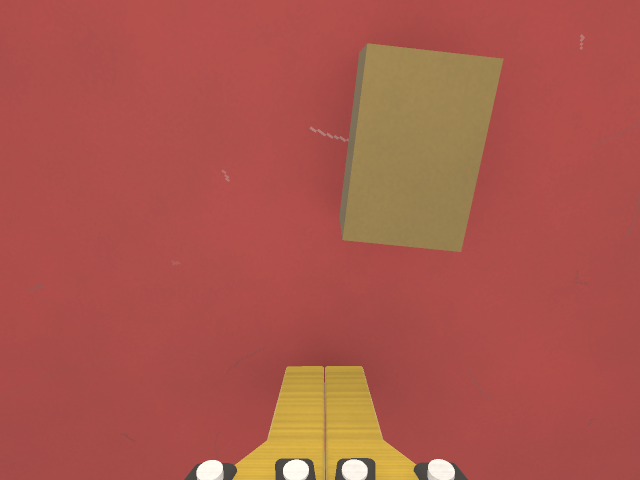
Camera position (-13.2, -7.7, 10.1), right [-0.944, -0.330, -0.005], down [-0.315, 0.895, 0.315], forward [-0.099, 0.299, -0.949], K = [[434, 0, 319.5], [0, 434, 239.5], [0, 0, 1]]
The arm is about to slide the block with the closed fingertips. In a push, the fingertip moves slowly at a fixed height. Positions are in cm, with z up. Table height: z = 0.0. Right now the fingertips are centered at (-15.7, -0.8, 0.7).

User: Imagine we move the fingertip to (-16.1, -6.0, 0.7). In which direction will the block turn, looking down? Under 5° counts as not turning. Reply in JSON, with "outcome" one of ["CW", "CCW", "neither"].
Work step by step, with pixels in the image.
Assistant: The push goes from (324, 393) to (415, 216).
In the image, it goes mostly up.
The center of mass is at (408, 149).
The push's line passes right of the center of mass.
Pushing up, right of the center of mass, turns it counterclockwise.
Answer: {"outcome": "CCW"}
